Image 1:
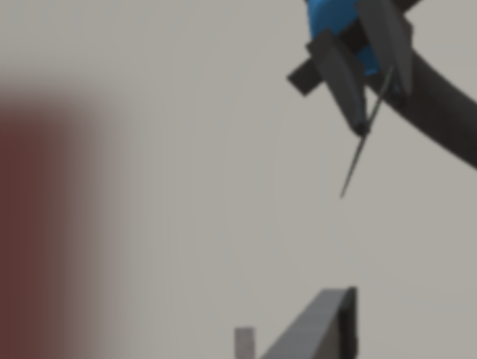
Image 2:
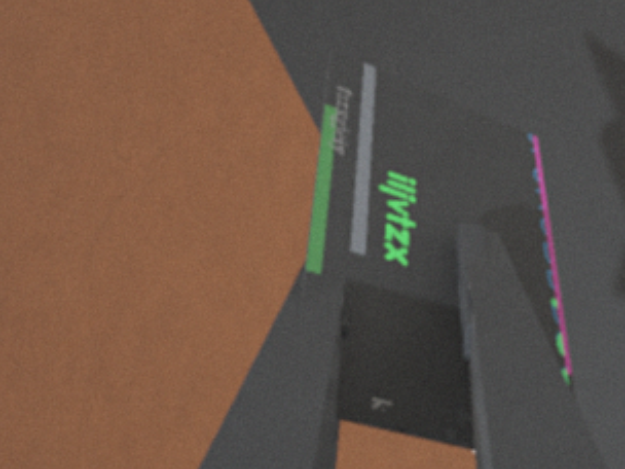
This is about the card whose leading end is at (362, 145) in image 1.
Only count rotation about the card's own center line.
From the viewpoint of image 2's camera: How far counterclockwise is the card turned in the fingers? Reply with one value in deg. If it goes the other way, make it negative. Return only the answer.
-28
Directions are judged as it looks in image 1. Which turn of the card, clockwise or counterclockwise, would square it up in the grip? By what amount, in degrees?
28° clockwise
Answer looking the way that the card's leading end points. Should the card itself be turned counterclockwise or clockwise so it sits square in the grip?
counterclockwise
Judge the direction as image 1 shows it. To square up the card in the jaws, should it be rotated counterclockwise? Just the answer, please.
no
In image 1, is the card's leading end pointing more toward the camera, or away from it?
toward
